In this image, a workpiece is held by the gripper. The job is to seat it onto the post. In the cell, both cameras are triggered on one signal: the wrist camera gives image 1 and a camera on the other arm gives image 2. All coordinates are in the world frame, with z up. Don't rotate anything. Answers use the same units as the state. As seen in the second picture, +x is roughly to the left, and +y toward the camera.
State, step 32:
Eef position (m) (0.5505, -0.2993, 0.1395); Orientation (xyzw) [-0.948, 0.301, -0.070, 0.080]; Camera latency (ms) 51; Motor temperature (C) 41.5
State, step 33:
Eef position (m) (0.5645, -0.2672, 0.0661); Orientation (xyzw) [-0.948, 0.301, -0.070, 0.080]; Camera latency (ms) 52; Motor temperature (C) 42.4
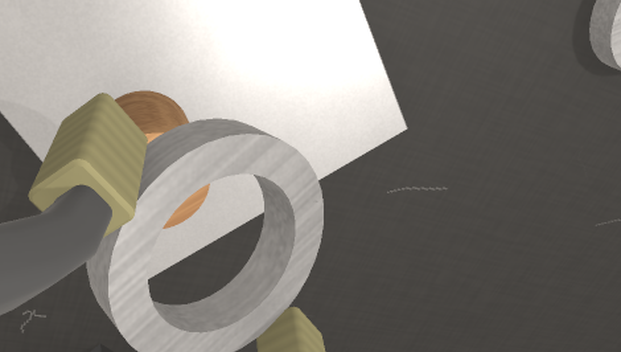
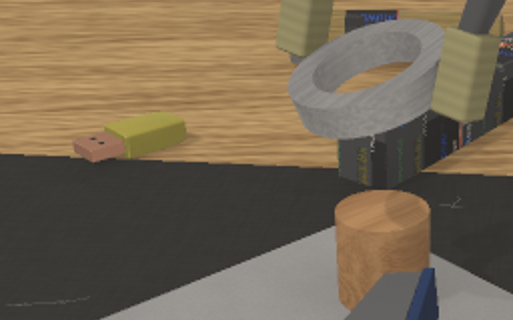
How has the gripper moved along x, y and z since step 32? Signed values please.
(0.0140, 0.0321, -0.0734)
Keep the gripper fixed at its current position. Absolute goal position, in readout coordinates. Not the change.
(0.5645, -0.2672, 0.0661)
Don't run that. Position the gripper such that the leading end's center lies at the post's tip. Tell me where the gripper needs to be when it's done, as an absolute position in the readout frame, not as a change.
(0.5654, -0.2773, 0.0322)
